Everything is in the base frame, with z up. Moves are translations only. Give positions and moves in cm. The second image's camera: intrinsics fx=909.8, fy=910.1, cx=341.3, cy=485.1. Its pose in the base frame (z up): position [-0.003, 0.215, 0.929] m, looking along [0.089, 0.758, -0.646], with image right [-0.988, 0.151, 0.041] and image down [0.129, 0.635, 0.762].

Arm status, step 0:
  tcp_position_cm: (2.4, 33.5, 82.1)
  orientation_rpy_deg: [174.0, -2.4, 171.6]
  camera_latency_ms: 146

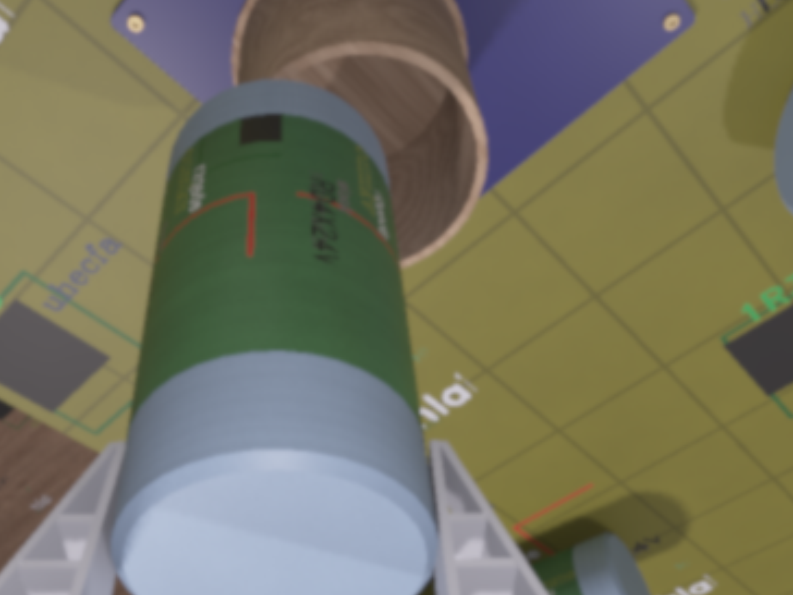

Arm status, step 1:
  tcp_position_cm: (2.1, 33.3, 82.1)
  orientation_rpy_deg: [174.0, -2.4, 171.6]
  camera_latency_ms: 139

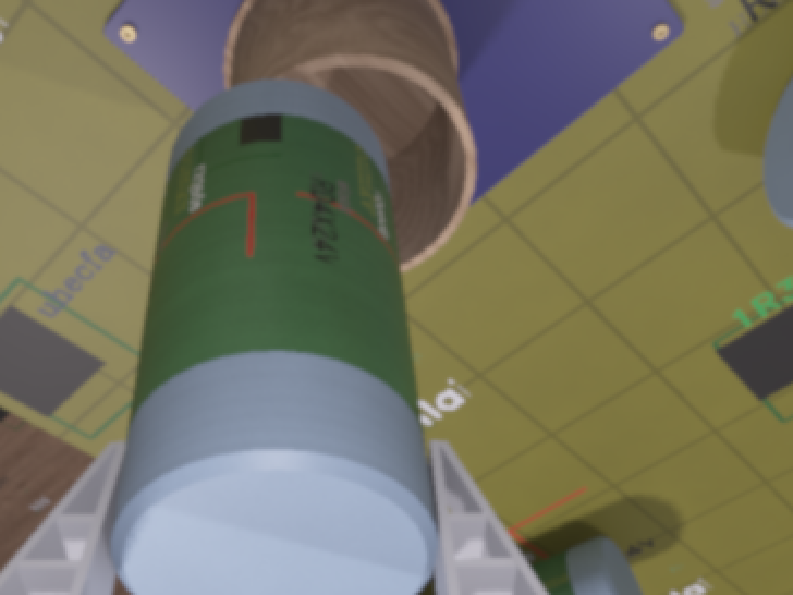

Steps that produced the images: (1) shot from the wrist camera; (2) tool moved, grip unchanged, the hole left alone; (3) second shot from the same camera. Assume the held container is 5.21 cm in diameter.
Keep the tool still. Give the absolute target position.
(2.1, 33.3, 82.1)
